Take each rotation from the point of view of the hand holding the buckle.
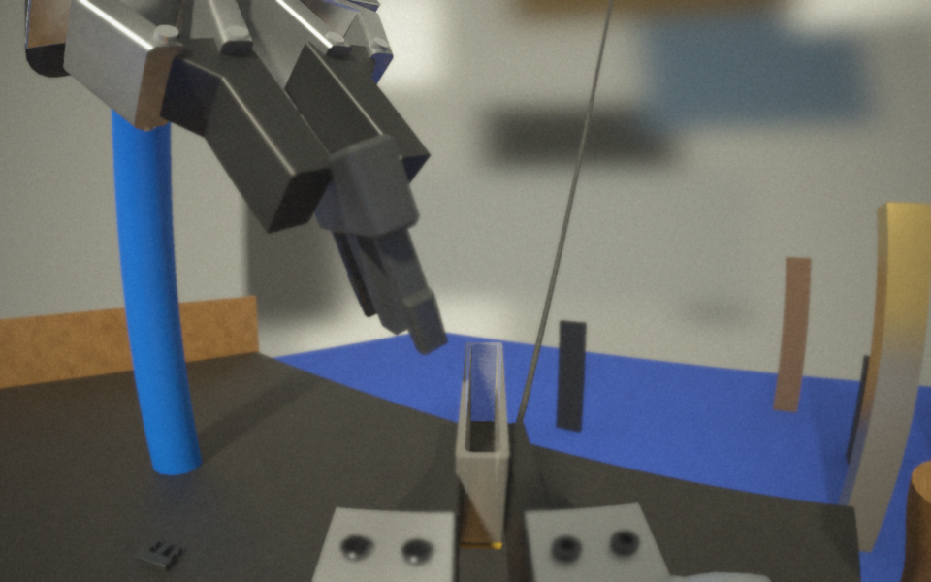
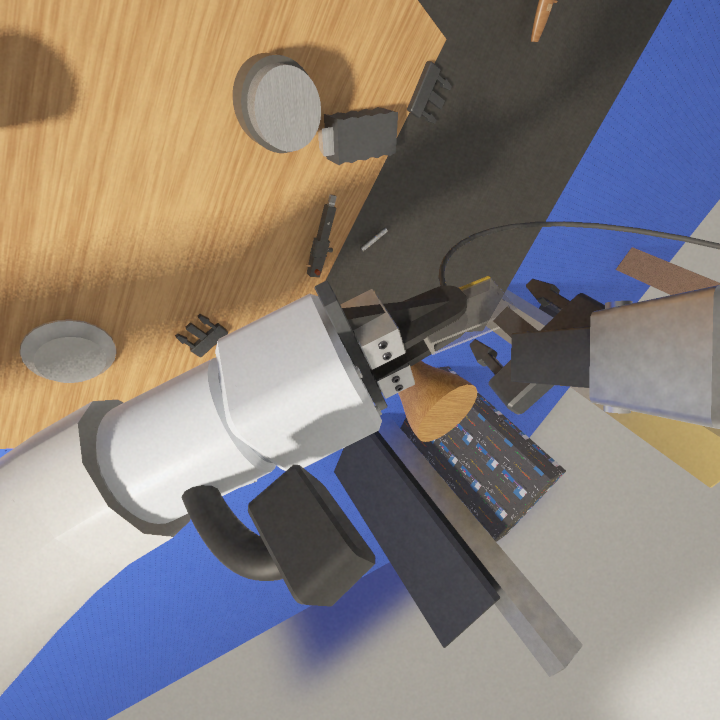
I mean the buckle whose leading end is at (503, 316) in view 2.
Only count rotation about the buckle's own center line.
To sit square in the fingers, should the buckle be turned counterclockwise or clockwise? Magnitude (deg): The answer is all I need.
24.8 degrees counterclockwise
